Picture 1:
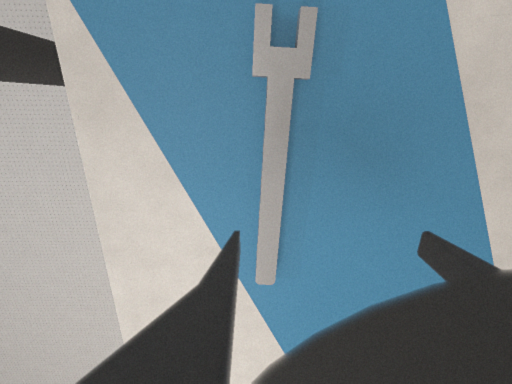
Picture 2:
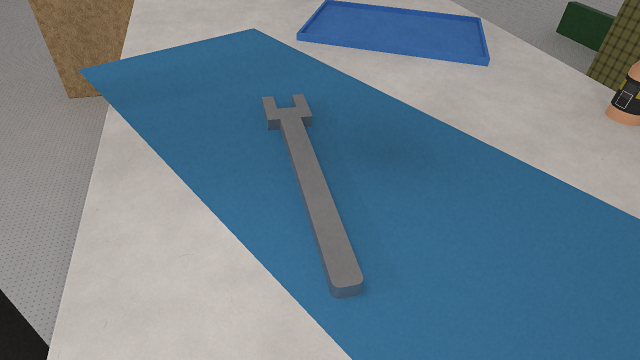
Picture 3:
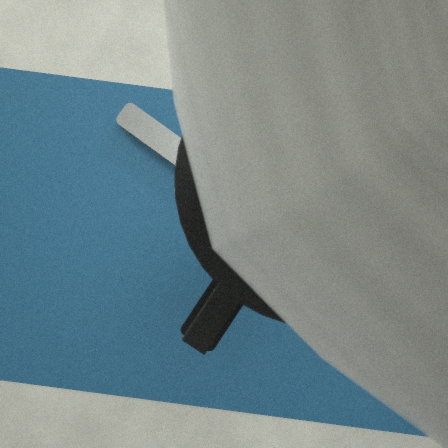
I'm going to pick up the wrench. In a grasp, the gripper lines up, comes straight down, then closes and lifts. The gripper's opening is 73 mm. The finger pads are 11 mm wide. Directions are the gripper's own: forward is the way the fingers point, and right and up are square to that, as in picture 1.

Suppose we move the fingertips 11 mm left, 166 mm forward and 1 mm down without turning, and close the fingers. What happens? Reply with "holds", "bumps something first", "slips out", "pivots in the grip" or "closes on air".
holds

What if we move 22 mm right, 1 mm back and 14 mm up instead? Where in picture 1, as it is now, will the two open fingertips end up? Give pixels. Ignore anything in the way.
(296, 210) and (486, 211)

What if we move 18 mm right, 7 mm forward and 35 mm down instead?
(279, 297) and (430, 297)

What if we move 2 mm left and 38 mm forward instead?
(239, 205) and (373, 206)

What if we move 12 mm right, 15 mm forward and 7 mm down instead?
(267, 237) and (421, 237)
